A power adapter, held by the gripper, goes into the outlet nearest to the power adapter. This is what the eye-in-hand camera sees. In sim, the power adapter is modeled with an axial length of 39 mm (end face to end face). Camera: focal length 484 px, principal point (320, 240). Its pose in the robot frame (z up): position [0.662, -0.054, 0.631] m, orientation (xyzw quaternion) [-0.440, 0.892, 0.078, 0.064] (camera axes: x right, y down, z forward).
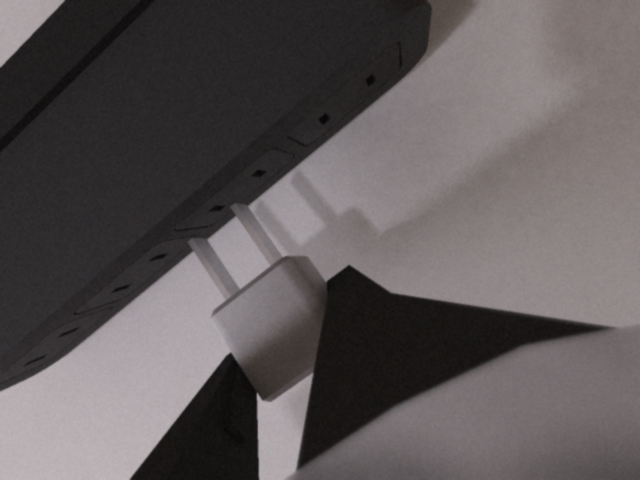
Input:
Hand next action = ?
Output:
Tilt the power adapter's back end 3 deg to the right and 7 deg further from the camera, pivoting on its tip. Move the power adapter 7.9 mm to the right. Then push it straight in.
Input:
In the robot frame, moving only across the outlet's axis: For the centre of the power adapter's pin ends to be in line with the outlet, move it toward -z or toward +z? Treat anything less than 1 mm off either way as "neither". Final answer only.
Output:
-z
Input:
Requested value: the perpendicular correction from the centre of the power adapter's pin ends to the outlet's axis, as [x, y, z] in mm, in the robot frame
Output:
[0.0, -7.6, -2.2]
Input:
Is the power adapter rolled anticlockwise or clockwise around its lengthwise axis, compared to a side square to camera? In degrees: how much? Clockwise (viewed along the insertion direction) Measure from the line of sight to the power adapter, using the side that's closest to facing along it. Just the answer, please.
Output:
21 deg anticlockwise
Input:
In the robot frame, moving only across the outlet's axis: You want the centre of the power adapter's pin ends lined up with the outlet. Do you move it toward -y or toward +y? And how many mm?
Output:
7.6 mm -y
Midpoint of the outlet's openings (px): (238, 191)
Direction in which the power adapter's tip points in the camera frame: [-0.57, -0.80, 0.17]
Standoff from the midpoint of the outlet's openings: 2.8 mm
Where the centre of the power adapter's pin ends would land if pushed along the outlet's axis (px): (209, 212)
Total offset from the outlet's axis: 7.9 mm
